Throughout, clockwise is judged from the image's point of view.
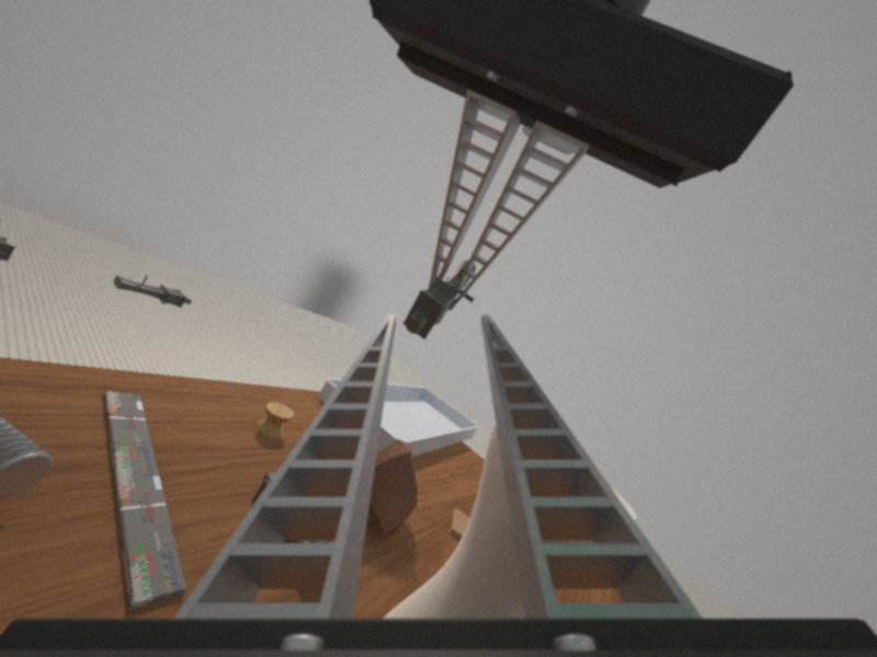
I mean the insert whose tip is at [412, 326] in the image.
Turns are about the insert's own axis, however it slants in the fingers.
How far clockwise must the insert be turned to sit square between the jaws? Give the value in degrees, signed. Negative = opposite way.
-7
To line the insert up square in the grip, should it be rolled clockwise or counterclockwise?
counterclockwise
